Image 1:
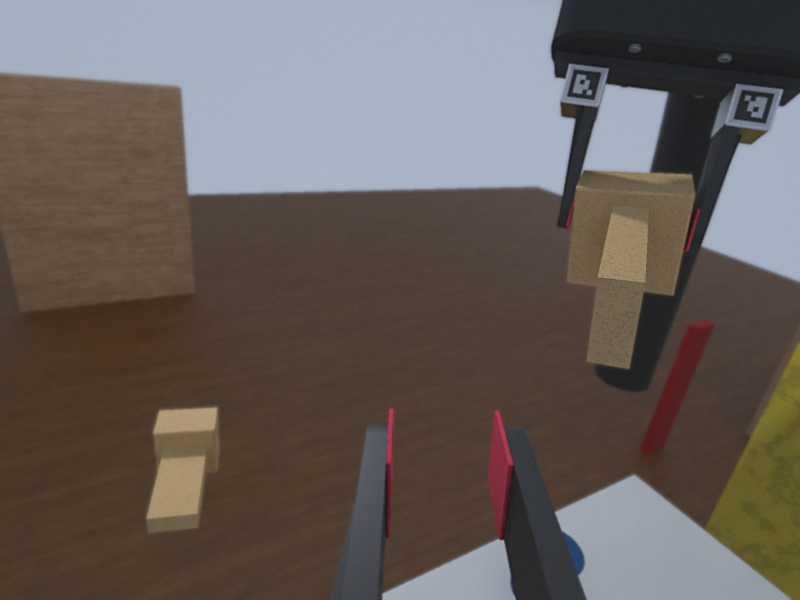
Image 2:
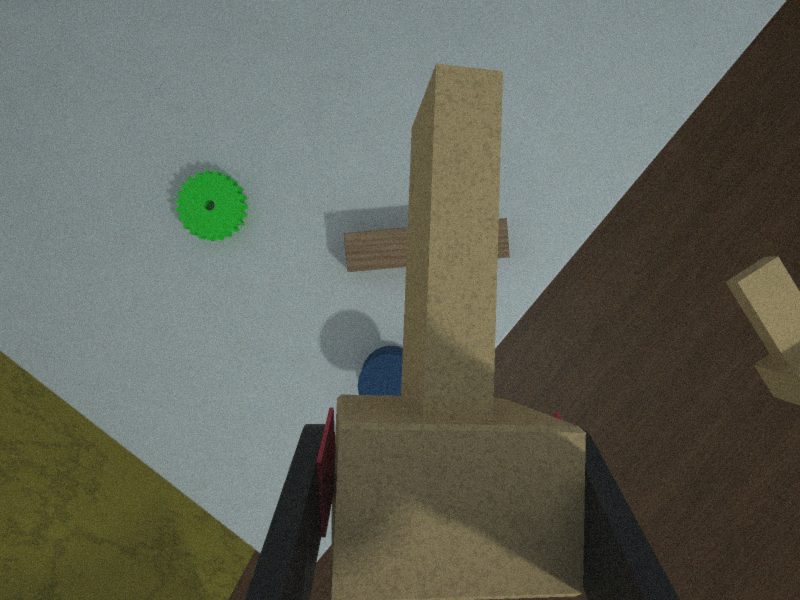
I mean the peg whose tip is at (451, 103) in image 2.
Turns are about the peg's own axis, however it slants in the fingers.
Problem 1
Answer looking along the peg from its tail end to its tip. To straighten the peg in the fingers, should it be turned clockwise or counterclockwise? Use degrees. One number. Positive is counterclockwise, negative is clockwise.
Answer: 8

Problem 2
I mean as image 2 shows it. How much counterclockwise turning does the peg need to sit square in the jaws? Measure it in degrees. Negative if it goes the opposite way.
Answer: 8

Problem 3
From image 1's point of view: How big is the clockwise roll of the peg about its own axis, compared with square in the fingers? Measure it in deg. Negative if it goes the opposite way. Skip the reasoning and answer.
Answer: -8

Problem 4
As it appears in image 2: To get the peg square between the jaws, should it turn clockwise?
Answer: no
